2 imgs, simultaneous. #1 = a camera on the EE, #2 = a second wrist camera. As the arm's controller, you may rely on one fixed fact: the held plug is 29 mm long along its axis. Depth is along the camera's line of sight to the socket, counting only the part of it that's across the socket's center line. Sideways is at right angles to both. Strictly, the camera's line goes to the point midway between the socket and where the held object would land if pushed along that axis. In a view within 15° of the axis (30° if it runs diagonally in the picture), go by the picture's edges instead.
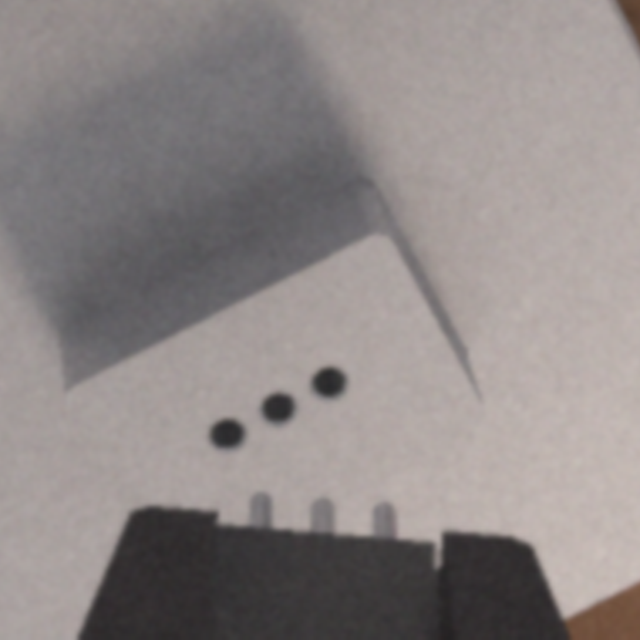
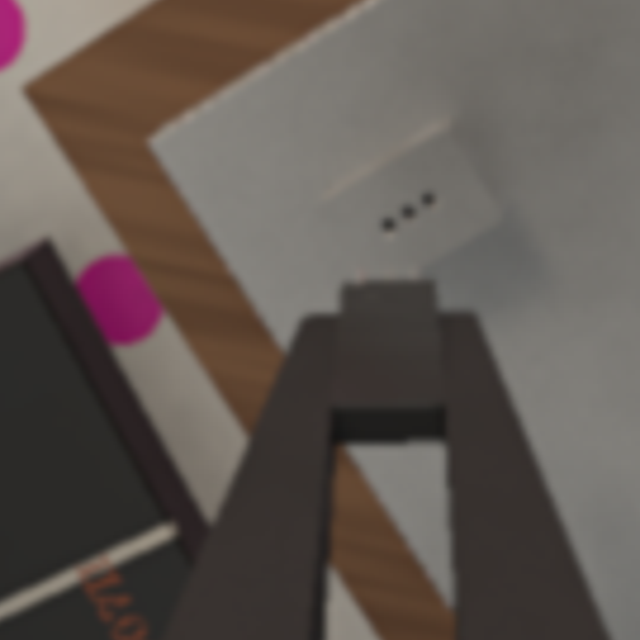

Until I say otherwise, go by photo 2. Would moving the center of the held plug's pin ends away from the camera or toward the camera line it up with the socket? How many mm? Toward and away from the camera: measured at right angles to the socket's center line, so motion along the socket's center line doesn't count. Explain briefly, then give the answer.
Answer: Photo 2: leading end at (389, 271), socket at (408, 213)
Photo 1: leading end at (322, 508), socket at (278, 409)
Let g be the gap along the axis, d the offset away from photo 2's camera, and s the offset to the right in photo 2
s ≈ 0.5 mm
In photo 2 it looks 5.7 mm out along the axis: 0.3 g + 0.95 d = 5.7
In photo 1 it looks 4.3 mm out along the axis: 0.48 g - 0.68 d - 0.56 s = 4.3
Solving: g = 12.5 mm, d = 2.1 mm
Final answer: toward, 2.1 mm
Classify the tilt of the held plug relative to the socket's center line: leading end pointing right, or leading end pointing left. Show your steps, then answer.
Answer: Leading end at (389, 271)
20 mm back along its center line: (388, 368)
If it were straight, that would be at (356, 349)
The difference has a component of 36.8 px right
At about 12.29 px/mm, that's 36.8 / 12.29 = 3.0 mm
Its rear end leans asin(3.0 / 20) = 9° that way, so its leading end points left
Final answer: left
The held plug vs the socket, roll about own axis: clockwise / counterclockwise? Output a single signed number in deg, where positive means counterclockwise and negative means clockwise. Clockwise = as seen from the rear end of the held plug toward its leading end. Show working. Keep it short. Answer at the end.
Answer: Across its leading end, its midline runs from (357, 272) to (421, 270)
Matched to the socket, that would run from (362, 287) to (415, 254)
So it's rolled about 32° clockwise
Final answer: -32
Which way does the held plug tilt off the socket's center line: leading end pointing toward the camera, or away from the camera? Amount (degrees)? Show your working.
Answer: Leading end at (389, 271)
20 mm back along its center line: (388, 368)
If it were straight, that would be at (356, 349)
The difference has a component of 6.0 px away from the camera
At about 11.6 px/mm, that's 6.0 / 11.6 = 0.5 mm
Its rear end leans asin(0.5 / 20) = 1° that way, so its leading end points toward the camera
Final answer: toward, 1°
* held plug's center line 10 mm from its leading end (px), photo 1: (322, 617)
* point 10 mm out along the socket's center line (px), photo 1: (303, 524)
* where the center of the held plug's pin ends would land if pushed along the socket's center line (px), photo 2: (405, 232)
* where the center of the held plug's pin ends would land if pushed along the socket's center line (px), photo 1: (290, 368)
